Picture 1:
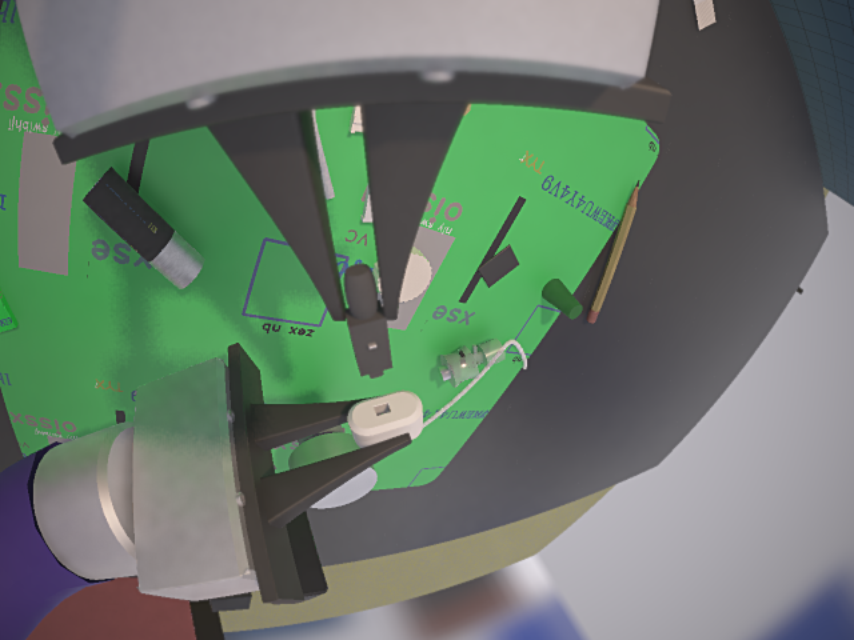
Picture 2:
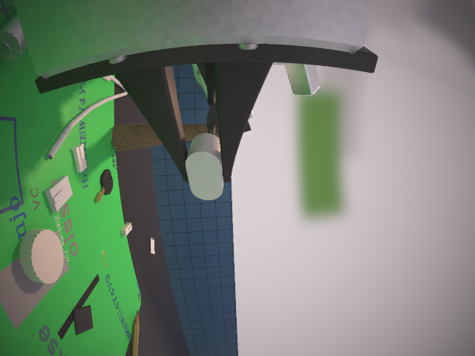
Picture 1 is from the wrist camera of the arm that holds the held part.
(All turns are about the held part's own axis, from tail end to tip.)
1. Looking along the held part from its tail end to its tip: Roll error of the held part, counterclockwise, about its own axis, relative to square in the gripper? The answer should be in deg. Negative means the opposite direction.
+18
